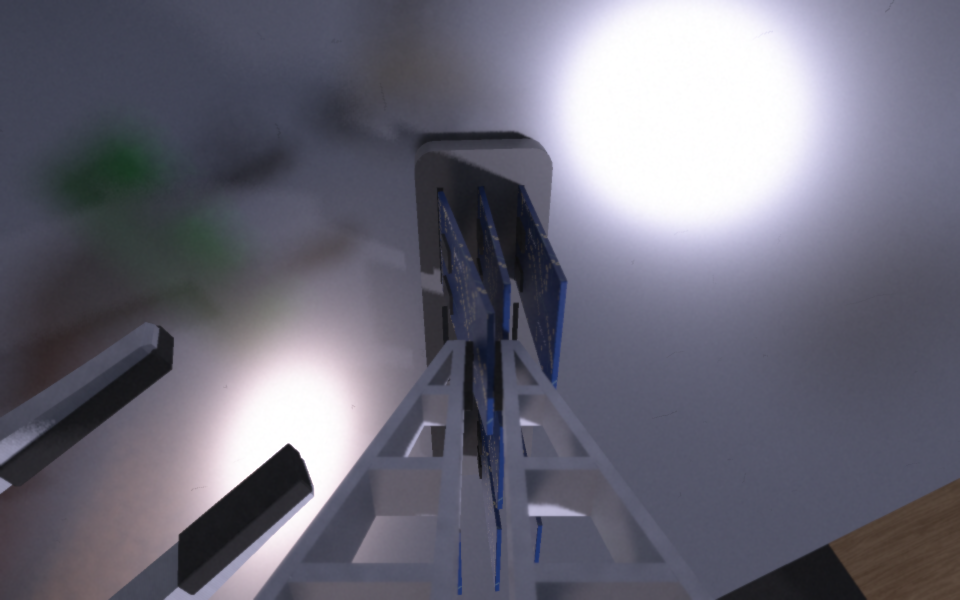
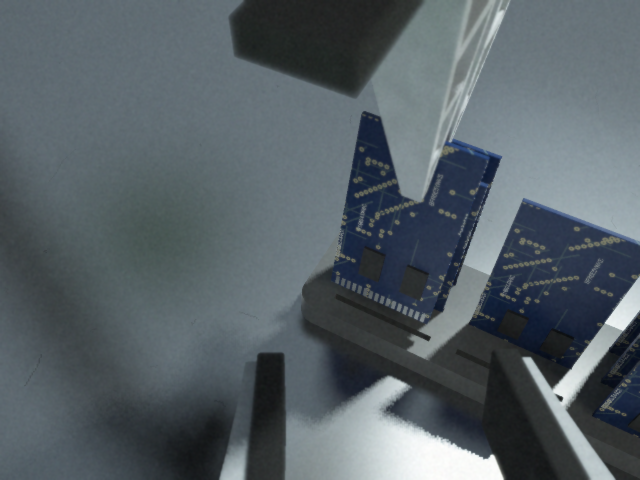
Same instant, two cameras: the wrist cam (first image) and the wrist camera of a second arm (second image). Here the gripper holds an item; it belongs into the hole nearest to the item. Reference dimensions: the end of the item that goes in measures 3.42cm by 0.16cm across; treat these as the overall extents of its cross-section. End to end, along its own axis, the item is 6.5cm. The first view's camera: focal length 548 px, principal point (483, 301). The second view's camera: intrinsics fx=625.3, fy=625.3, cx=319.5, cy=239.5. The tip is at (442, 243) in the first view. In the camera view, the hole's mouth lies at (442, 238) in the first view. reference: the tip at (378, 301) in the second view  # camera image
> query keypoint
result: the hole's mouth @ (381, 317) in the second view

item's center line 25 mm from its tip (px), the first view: (457, 283)
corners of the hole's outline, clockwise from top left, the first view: (436, 187), (443, 187), (446, 283), (440, 284)
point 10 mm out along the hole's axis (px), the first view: (443, 252)
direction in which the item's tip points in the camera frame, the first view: [-0.22, -0.53, 0.82]
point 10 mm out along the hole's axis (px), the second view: (385, 300)
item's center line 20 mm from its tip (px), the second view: (390, 258)
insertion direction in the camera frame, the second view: [-0.05, 0.64, 0.77]
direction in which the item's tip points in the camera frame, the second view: [-0.11, 0.71, 0.70]
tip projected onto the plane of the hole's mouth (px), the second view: (375, 314)
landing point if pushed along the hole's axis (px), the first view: (441, 232)

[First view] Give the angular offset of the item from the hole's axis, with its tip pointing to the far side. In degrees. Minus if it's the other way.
-1

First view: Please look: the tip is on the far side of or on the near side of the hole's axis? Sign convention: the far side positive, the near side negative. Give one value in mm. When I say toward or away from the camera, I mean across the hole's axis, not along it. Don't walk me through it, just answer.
-2.1

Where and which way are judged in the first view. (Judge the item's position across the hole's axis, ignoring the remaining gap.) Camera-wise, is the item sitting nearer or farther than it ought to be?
nearer

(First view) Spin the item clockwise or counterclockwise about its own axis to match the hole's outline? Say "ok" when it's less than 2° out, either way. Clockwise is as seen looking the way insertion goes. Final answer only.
ok

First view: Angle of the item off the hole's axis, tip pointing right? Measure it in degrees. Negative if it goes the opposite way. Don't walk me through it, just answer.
-7
